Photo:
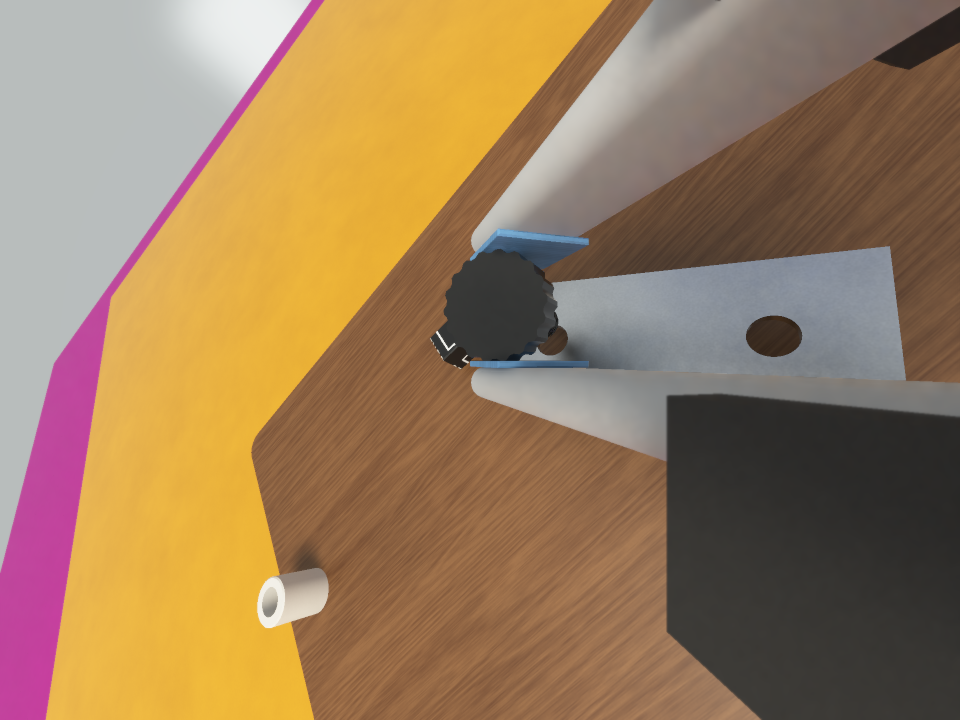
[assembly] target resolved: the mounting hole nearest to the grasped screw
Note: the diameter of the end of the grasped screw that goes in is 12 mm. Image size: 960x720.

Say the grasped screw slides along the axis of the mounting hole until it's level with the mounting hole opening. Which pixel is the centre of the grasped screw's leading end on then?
(555, 335)
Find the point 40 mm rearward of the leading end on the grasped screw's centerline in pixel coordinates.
(501, 308)
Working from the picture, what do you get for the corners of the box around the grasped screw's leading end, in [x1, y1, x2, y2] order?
[528, 307, 558, 338]
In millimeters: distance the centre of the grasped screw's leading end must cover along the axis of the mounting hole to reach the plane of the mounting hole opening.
13 mm
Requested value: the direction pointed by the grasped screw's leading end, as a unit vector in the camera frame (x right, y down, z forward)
[0.44, 0.00, 0.90]
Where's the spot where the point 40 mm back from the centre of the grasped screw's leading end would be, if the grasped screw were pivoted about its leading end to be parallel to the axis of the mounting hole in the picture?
(490, 268)
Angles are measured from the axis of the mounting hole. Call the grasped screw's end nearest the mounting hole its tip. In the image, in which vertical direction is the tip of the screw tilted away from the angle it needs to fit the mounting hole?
Up
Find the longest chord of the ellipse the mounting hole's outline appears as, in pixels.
33 px
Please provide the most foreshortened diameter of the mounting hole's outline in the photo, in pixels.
29 px
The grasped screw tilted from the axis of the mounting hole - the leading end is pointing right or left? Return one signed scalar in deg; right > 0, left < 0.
-3
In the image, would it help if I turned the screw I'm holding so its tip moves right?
Yes
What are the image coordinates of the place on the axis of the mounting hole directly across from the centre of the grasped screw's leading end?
(539, 327)
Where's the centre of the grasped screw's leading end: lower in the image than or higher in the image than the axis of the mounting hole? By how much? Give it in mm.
higher, 2 mm
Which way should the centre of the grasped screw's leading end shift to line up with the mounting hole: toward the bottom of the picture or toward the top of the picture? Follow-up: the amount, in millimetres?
down, 2 mm
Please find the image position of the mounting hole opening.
(551, 340)
